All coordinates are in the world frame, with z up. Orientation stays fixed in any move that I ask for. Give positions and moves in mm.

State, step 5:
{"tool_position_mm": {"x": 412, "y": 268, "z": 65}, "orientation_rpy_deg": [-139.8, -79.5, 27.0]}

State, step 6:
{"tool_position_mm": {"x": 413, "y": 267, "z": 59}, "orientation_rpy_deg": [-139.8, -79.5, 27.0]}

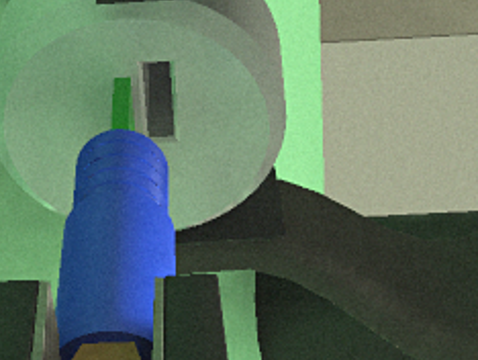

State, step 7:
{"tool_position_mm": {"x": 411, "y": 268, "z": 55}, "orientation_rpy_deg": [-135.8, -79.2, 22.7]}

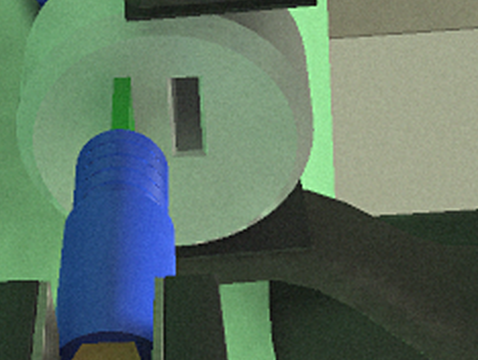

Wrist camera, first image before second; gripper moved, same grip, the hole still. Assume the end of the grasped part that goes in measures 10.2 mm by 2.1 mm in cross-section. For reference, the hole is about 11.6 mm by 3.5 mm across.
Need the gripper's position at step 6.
{"x": 413, "y": 267, "z": 59}
